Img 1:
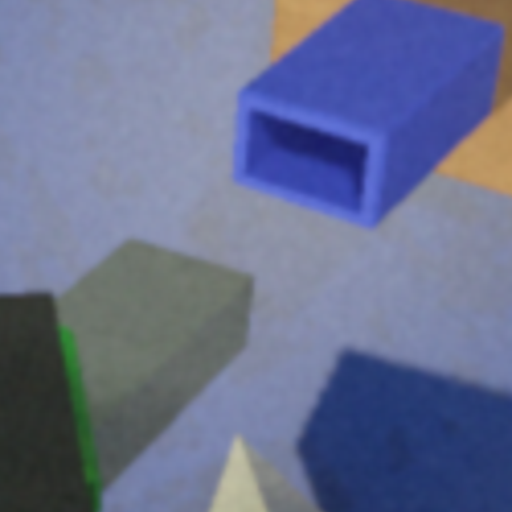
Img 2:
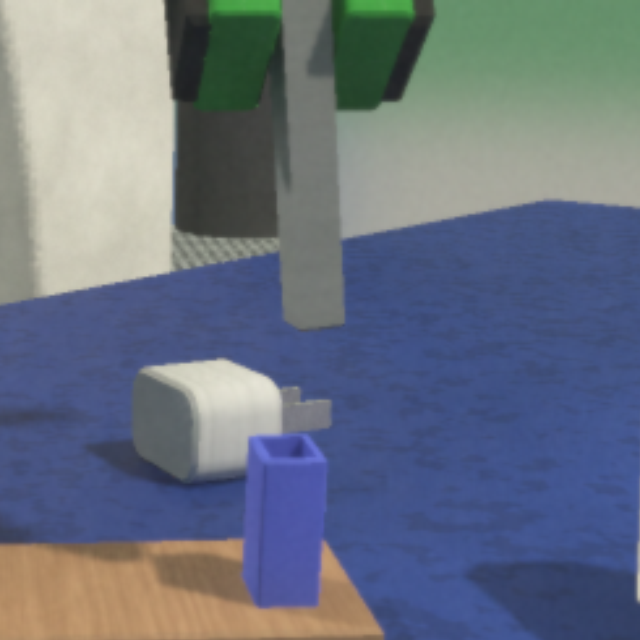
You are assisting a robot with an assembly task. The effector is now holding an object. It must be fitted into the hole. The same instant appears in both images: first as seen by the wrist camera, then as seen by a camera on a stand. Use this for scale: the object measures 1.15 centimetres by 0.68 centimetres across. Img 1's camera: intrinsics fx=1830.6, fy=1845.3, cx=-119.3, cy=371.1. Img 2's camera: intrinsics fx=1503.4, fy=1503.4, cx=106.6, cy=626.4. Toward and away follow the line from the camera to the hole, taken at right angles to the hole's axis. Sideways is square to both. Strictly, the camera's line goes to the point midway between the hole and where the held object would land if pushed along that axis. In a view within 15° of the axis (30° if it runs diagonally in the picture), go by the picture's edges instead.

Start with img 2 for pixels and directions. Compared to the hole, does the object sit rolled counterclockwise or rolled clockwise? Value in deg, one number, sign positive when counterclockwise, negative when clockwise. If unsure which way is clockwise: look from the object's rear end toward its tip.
1
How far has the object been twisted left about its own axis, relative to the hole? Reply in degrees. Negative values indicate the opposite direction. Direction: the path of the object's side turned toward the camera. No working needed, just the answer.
-1
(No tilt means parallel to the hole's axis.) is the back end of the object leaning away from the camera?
yes
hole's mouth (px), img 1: x=304, y=160
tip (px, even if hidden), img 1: x=190, y=289
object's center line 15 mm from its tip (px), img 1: x=102, y=370
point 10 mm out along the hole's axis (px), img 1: x=247, y=211
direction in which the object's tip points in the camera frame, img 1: [0.57, -0.45, 0.69]
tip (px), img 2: x=313, y=325
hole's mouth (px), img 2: x=287, y=447
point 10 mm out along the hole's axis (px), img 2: x=290, y=383
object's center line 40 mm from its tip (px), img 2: x=299, y=38
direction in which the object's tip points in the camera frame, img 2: [0.09, 0.94, 0.32]
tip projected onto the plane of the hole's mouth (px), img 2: x=306, y=447
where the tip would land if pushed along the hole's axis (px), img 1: x=301, y=189
